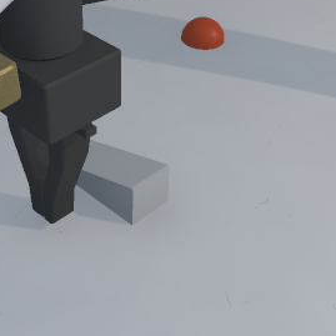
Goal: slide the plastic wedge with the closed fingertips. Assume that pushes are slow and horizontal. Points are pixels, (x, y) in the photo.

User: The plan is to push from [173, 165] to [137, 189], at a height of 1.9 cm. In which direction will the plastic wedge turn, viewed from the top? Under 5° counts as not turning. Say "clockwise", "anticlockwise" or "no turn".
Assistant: clockwise
